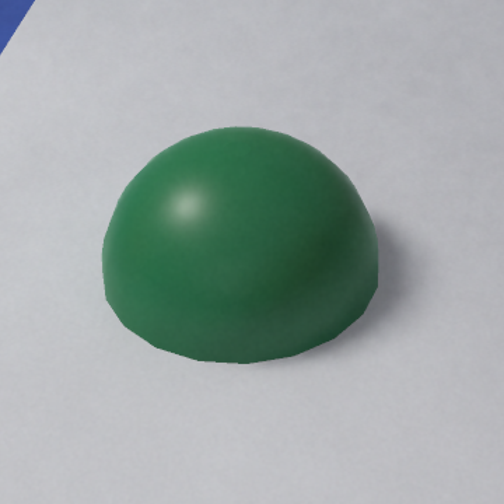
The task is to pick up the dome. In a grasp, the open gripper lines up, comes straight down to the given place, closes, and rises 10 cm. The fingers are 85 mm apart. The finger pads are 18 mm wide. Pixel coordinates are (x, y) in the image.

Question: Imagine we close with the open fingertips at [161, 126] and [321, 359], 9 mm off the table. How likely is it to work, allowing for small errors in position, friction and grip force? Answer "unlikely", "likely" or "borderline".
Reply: borderline
